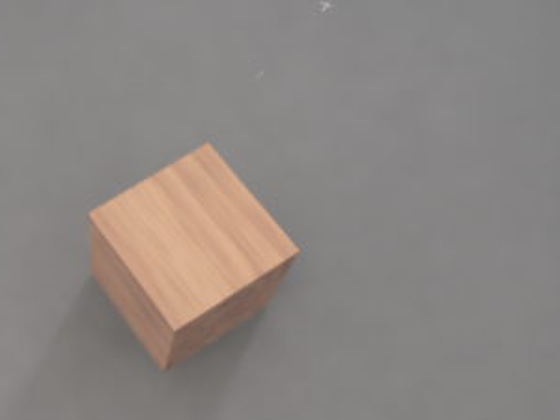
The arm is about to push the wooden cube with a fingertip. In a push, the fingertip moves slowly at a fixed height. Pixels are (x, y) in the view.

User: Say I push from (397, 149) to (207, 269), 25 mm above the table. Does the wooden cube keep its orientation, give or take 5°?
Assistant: No
